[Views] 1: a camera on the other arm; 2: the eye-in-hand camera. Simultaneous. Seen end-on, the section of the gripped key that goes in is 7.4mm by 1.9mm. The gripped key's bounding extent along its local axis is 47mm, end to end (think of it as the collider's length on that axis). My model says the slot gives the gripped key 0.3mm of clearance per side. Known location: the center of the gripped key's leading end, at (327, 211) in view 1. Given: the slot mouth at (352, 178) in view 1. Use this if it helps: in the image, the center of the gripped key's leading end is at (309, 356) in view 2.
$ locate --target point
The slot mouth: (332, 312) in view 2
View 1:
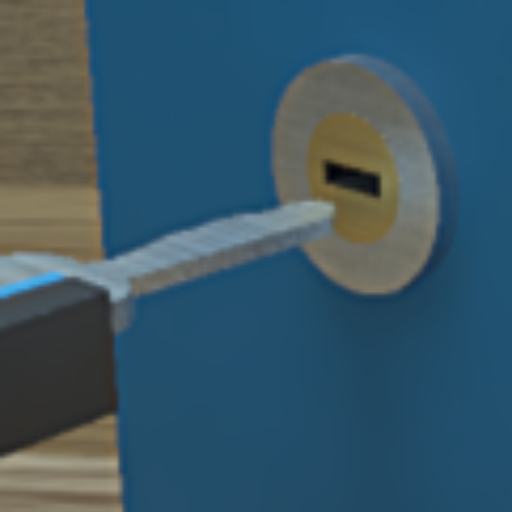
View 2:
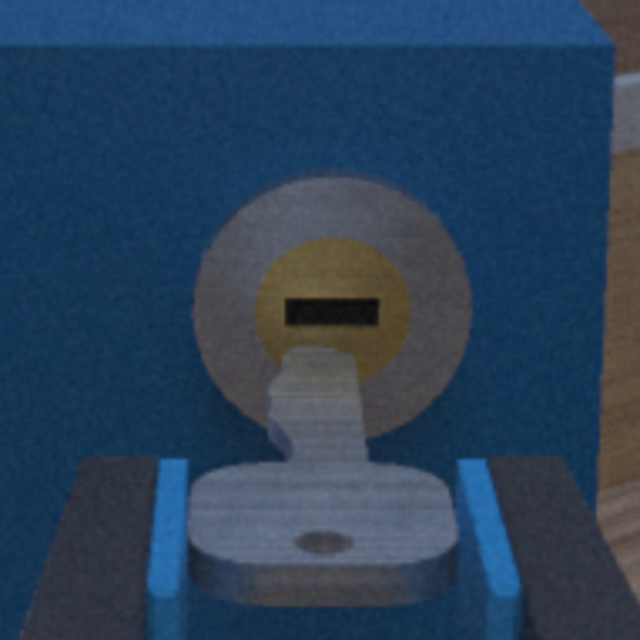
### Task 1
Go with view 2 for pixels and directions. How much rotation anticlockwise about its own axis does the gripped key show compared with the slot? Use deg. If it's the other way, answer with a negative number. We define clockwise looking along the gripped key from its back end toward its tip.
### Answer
0
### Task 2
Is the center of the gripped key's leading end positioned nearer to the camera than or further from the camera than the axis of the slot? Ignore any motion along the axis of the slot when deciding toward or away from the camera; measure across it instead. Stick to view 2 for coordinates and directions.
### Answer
Further
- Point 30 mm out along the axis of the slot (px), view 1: (109, 250)
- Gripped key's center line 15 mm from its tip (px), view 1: (211, 246)
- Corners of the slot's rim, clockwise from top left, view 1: (324, 159), (380, 174), (380, 198), (325, 183)
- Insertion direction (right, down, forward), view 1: [0.70, -0.27, 0.67]
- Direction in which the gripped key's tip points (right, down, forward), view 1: [0.70, -0.26, 0.67]
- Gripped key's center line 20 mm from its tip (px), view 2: (314, 439)
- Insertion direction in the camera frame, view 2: [0.00, -0.25, 0.97]
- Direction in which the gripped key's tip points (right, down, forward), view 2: [0.01, -0.25, 0.97]
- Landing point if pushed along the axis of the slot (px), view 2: (308, 350)
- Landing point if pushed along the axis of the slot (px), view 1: (339, 207)
